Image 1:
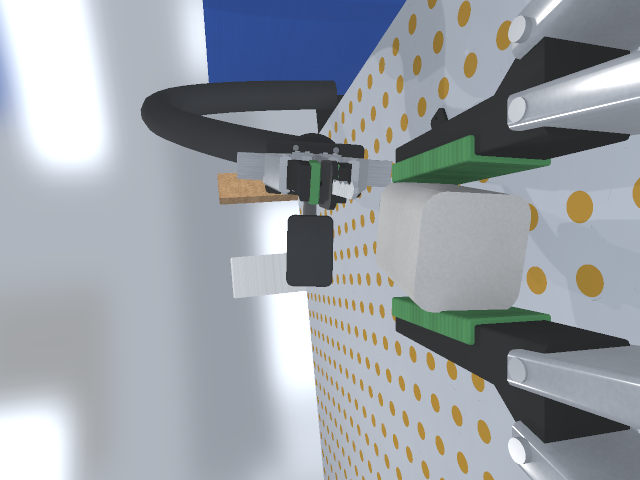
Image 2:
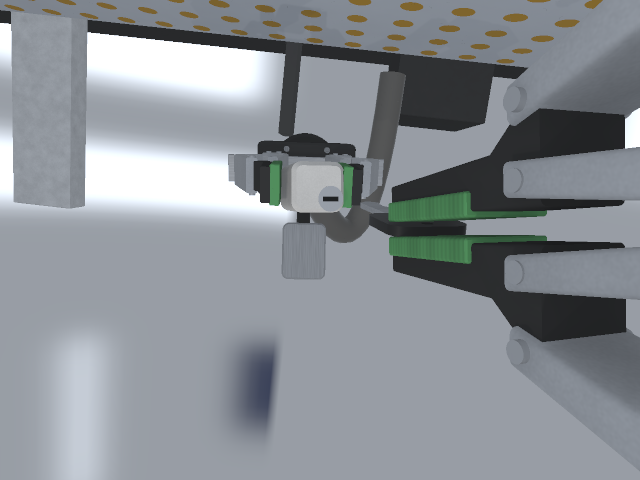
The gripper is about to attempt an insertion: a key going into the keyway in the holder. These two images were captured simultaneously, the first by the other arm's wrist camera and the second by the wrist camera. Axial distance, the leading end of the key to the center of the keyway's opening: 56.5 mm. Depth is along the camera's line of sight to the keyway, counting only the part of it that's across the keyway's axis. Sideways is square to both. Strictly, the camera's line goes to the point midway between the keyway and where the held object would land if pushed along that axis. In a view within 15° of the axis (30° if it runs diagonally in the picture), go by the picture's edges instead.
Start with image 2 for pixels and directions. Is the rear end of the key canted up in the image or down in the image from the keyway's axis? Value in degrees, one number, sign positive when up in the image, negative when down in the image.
-7
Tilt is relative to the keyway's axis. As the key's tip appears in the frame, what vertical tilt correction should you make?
Tip tilted down
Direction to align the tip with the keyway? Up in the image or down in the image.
up
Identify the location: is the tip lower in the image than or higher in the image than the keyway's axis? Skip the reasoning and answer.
lower
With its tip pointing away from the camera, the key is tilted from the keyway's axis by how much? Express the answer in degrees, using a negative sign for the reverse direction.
1
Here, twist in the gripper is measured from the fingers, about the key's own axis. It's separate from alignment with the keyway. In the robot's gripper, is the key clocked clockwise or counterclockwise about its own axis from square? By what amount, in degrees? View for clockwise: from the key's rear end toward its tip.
0 deg
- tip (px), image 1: (356, 190)
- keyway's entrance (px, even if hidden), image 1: (400, 206)
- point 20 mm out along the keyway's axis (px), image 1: (383, 199)
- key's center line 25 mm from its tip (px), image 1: (339, 187)
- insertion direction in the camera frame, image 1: [0.14, 0.20, -0.97]
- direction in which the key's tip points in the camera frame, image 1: [0.26, 0.18, -0.95]
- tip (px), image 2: (367, 204)
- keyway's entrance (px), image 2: (330, 198)
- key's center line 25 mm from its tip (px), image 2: (389, 213)
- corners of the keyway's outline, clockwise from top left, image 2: (323, 196), (338, 196), (338, 201), (323, 201)
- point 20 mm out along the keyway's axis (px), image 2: (341, 198)
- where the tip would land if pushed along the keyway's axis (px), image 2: (330, 202)
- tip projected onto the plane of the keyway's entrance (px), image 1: (394, 206)
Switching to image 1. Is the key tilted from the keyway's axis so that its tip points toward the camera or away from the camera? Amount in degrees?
6 deg away
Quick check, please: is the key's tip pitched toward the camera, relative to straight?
No
